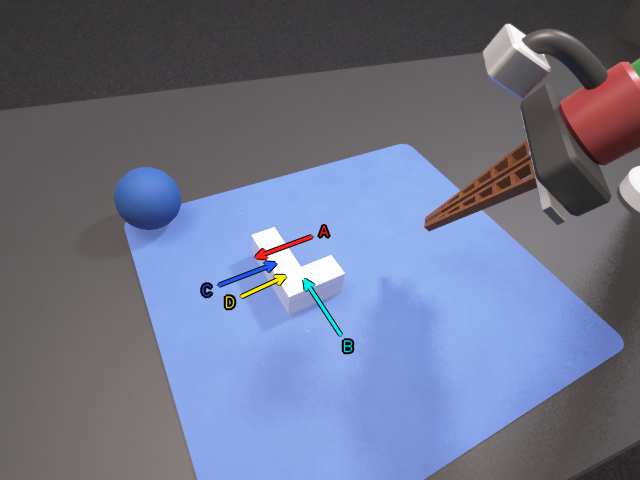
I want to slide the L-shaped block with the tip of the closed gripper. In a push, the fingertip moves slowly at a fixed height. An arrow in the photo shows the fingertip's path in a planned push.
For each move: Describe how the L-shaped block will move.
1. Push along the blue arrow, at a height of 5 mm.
It slides, and turns clockwise by about 35° (seen from above).
